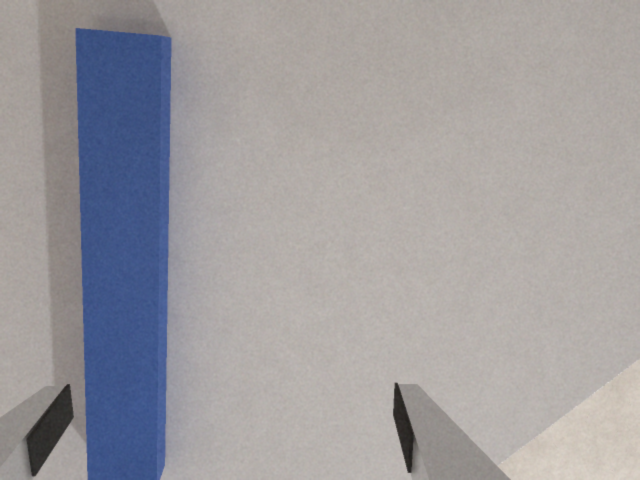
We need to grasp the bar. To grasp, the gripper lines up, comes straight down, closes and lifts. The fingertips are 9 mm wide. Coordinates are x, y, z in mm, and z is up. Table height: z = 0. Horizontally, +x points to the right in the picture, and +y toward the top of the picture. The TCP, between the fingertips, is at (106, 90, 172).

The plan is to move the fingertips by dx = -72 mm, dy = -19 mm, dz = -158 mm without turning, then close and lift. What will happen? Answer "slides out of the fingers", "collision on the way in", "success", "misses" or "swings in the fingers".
success

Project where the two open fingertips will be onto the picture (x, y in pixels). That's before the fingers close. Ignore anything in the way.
(48, 268) and (206, 268)

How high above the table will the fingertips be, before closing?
14 mm
